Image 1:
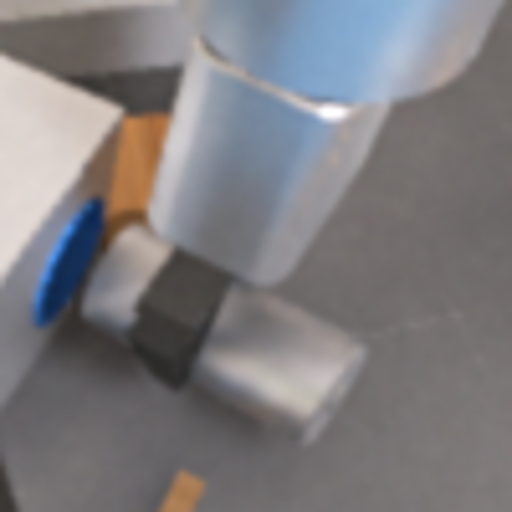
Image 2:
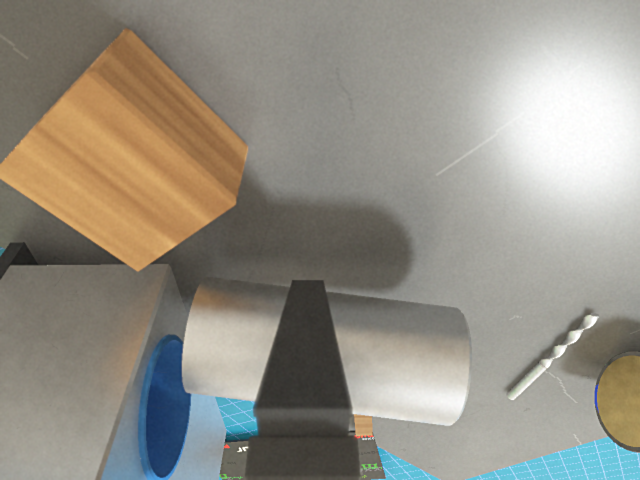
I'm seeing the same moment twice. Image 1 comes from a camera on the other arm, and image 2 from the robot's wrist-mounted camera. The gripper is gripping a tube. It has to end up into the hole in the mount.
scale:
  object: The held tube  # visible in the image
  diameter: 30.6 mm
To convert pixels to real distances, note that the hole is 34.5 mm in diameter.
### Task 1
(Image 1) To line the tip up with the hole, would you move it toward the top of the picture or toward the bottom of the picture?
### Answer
down

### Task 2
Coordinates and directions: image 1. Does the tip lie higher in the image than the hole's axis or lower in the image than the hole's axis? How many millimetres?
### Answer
3 mm higher

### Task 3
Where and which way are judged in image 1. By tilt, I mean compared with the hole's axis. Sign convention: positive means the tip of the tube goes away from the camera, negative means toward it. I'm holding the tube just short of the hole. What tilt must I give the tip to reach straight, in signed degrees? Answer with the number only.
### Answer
-7

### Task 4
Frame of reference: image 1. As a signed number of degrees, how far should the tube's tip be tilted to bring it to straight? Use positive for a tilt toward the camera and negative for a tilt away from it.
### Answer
+7°

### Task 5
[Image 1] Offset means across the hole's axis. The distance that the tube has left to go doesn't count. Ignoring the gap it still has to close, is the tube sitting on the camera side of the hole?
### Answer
No

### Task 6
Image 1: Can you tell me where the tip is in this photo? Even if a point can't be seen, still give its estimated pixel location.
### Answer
(114, 273)

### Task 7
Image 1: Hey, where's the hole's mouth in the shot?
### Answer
(71, 264)

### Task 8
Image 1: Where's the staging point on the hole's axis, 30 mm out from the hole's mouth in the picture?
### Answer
(174, 313)

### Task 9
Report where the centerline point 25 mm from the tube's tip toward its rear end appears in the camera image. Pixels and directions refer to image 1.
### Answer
(192, 316)

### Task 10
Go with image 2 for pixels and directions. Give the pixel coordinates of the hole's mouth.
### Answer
(171, 406)

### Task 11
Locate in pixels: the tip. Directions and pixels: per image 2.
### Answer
(199, 333)

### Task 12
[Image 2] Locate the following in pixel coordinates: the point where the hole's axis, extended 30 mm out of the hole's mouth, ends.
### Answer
(283, 406)

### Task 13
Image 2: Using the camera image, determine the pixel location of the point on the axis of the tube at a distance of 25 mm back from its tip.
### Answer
(292, 345)

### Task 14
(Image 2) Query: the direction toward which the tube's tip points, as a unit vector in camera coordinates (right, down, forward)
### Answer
[-0.99, -0.12, 0.01]

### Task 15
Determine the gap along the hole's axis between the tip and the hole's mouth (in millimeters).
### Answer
8

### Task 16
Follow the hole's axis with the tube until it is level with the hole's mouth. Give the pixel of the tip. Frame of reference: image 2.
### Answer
(171, 333)

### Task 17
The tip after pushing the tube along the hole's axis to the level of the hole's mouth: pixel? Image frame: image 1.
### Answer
(90, 262)

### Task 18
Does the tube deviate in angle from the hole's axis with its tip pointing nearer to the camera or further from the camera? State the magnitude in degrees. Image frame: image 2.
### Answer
4 deg nearer
